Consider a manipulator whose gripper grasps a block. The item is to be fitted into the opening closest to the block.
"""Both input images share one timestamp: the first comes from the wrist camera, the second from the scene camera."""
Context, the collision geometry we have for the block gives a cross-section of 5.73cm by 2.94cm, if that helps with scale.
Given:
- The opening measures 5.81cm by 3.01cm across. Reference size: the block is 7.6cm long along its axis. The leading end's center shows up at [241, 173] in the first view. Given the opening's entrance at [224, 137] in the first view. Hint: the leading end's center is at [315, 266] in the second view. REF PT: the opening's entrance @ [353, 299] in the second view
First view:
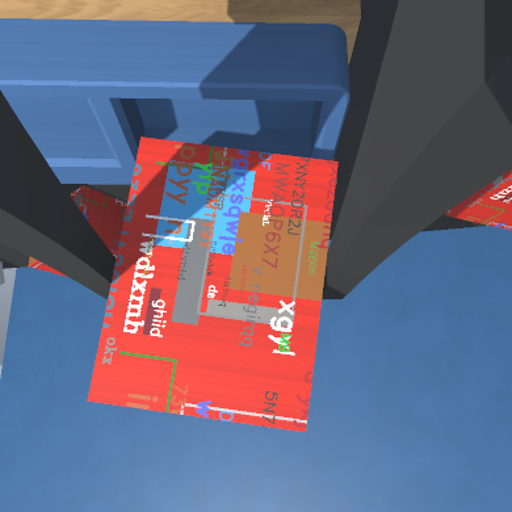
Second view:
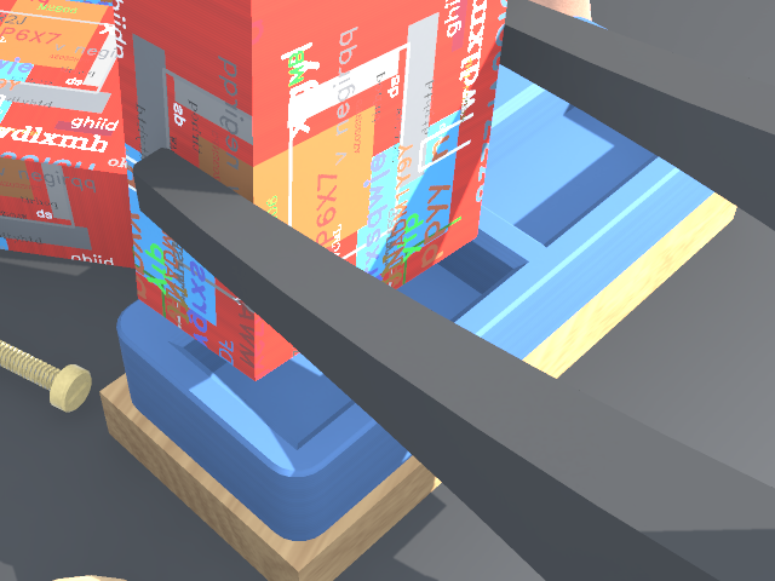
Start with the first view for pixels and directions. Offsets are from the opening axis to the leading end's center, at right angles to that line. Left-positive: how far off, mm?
-5.6 mm
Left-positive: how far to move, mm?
5.6 mm
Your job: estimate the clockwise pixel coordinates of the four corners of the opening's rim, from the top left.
[117, 103], [323, 105], [311, 166], [142, 164]
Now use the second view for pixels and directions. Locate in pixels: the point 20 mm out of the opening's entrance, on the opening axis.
[355, 223]
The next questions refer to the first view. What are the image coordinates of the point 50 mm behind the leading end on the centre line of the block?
[217, 327]
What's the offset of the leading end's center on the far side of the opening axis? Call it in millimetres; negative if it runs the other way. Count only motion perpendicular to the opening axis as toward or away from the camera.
4.4
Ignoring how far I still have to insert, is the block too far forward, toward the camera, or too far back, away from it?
It's too far back.
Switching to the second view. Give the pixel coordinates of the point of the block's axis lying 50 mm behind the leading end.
[322, 13]
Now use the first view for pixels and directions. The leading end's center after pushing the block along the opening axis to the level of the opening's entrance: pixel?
[241, 147]
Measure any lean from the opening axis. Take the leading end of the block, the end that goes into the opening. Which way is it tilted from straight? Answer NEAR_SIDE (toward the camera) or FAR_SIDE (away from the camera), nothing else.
NEAR_SIDE
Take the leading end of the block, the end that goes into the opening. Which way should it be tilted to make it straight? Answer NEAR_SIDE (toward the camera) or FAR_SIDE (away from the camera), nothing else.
FAR_SIDE
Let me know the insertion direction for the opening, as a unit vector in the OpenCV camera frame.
[0.00, -0.96, 0.27]
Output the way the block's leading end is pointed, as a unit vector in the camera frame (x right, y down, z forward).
[0.14, -0.97, 0.18]
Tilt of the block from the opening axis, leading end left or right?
Right
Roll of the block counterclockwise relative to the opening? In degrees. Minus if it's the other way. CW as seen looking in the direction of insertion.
1
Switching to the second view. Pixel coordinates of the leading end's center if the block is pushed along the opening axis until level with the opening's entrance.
[315, 301]
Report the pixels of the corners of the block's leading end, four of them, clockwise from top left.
[138, 299], [363, 174], [477, 237], [255, 382]
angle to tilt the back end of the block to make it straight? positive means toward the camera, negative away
+9°
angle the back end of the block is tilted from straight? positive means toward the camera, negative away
-9°
